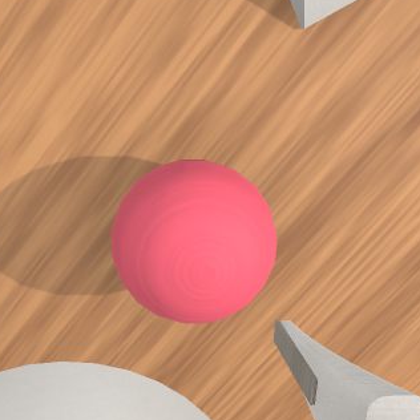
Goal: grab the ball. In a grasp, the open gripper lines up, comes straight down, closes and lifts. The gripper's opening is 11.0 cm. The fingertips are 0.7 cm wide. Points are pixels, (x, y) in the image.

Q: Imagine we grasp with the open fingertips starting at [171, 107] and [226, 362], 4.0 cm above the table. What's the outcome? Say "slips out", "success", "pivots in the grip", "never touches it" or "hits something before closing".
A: success
